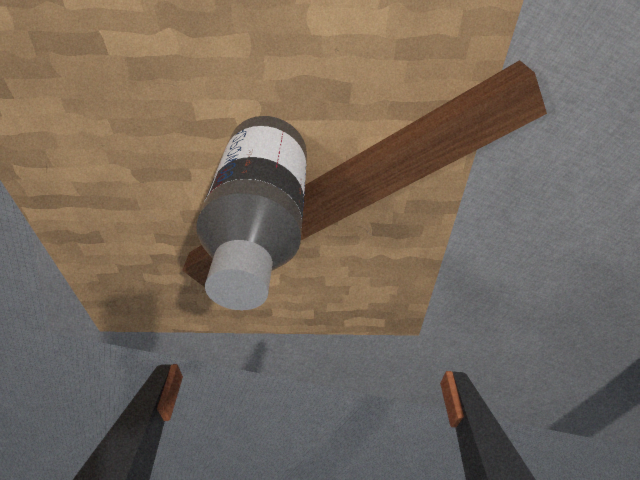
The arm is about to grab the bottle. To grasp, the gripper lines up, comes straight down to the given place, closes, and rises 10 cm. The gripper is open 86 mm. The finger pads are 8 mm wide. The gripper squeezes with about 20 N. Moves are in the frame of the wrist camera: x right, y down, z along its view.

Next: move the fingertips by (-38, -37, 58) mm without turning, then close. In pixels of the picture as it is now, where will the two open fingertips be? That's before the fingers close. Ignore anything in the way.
(146, 251) and (325, 256)

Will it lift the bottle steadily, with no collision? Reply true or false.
true
